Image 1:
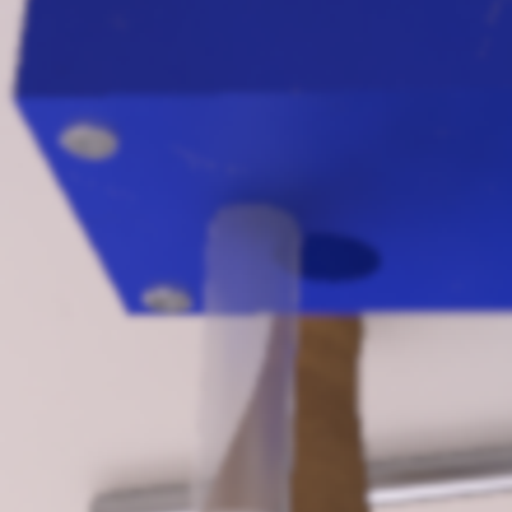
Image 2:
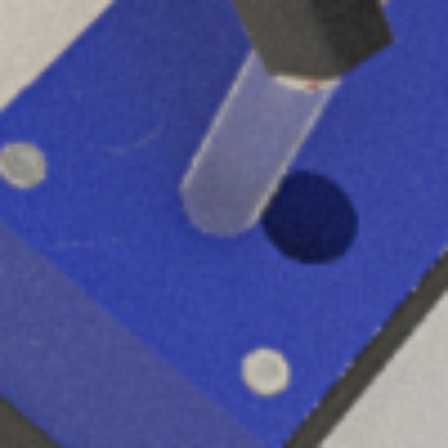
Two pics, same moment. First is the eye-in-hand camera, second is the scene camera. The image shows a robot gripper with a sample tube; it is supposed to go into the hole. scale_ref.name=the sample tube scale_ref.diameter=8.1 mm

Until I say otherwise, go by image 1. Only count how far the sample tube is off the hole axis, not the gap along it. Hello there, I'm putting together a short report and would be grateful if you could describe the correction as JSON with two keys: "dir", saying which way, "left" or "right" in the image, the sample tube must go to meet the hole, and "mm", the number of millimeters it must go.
{"dir": "right", "mm": 6.8}
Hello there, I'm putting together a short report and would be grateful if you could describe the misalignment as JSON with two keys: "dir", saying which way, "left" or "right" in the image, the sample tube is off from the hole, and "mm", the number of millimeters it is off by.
{"dir": "left", "mm": 6.8}
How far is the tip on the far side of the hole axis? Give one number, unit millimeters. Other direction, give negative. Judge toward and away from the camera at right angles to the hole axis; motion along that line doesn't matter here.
-6.4
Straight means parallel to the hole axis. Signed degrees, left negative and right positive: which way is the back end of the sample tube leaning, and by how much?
+2°
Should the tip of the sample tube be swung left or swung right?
It should be swung right.
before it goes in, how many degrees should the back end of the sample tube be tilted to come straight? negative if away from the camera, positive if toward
-2°
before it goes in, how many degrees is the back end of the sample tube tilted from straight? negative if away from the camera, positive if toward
+2°
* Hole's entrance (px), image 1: (326, 258)
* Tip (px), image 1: (254, 223)
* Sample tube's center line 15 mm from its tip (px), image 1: (247, 374)
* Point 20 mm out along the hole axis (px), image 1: (312, 458)
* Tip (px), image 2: (218, 202)
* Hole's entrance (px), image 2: (308, 217)
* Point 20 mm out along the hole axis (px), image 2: (369, 129)
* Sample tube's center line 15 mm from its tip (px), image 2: (259, 129)
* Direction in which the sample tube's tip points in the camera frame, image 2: [-0.26, 0.53, 0.81]
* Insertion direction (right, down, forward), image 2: [-0.26, 0.49, 0.83]
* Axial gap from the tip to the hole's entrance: 0.3 mm
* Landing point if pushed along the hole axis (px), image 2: (217, 203)
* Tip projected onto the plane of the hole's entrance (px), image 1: (255, 220)
